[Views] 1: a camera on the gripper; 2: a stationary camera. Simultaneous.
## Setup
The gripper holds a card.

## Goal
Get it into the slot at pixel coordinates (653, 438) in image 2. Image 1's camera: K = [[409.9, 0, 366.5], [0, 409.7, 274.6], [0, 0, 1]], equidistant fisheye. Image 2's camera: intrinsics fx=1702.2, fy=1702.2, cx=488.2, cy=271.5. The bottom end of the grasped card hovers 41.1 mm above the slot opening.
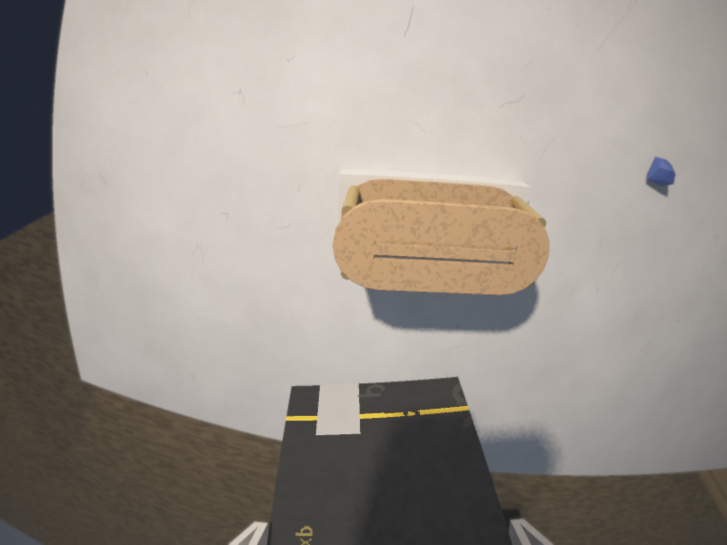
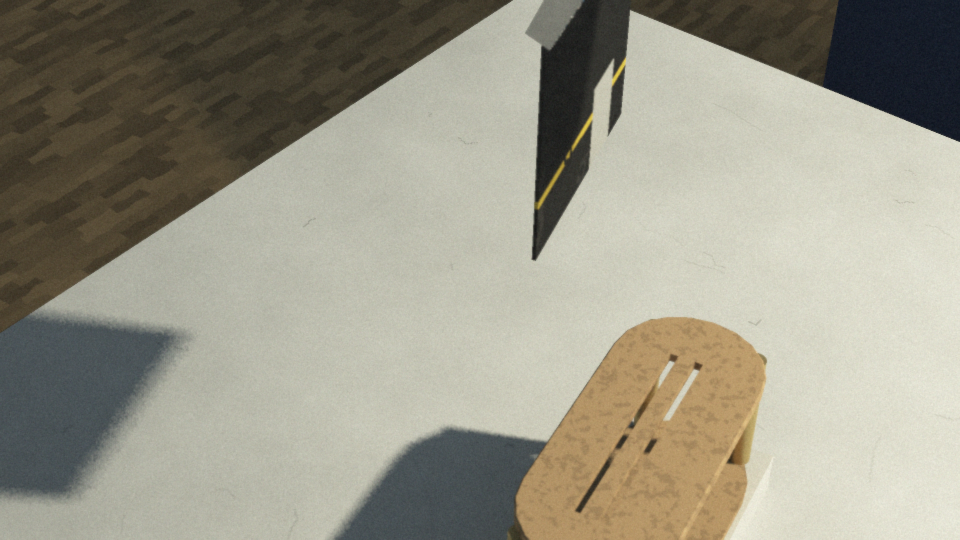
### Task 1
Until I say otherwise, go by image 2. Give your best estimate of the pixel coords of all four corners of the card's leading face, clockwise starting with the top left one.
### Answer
(615, 117), (619, 118), (538, 257), (534, 256)
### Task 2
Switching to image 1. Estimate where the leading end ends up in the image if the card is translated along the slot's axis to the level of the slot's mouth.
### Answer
(376, 316)
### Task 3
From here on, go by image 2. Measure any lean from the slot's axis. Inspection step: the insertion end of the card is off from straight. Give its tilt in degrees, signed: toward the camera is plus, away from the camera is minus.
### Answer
-4°
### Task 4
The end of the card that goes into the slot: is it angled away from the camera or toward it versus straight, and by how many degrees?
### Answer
Away from the camera, 4°
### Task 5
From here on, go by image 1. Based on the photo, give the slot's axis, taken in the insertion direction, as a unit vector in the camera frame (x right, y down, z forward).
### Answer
[0.03, -0.44, 0.90]
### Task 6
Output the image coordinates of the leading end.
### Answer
(375, 383)
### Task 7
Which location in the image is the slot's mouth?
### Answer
(447, 246)
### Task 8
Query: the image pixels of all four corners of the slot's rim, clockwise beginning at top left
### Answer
(375, 239), (516, 247), (515, 252), (374, 244)
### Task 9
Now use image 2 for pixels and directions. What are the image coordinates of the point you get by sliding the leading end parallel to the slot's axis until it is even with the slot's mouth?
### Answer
(567, 325)
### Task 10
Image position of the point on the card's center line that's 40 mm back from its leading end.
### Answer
(588, 33)
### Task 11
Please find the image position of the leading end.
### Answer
(578, 183)
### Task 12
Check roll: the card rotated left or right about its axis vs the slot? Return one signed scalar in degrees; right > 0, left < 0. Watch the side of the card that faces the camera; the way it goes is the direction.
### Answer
4
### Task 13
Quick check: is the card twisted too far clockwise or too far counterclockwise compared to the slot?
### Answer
counterclockwise
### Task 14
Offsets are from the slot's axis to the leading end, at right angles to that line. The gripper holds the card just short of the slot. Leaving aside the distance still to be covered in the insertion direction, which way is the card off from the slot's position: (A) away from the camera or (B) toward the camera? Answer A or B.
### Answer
A
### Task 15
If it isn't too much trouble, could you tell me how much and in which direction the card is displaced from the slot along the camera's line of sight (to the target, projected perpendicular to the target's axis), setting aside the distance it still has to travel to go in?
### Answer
34.3 mm away from the camera
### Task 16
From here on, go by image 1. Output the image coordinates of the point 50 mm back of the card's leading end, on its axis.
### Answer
(386, 517)
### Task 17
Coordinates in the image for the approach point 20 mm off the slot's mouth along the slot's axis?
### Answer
(456, 268)
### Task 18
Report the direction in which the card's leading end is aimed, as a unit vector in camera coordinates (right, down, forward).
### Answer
[-0.04, -0.42, 0.91]
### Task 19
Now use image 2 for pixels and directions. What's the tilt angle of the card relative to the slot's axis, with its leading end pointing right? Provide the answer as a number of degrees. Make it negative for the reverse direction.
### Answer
0
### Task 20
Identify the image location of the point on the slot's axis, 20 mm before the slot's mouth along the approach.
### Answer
(661, 370)
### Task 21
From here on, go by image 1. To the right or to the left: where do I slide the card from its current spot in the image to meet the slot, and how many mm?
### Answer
To the right, 31.0 mm
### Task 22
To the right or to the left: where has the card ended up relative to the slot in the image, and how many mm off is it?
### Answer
To the left, 31.0 mm
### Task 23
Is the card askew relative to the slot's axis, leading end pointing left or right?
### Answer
Left
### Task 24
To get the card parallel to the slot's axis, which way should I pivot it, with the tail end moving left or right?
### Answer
Left
